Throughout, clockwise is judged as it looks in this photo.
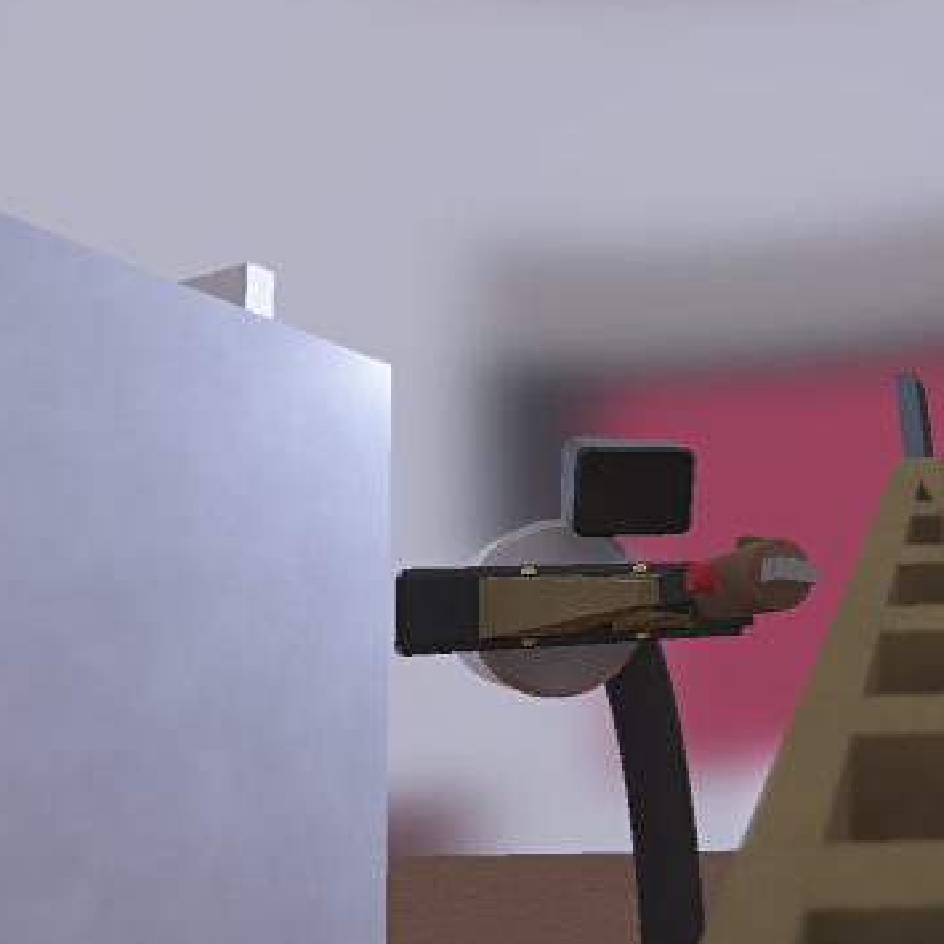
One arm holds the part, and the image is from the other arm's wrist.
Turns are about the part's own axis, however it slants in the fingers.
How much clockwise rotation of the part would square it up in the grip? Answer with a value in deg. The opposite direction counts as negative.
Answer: -9.0
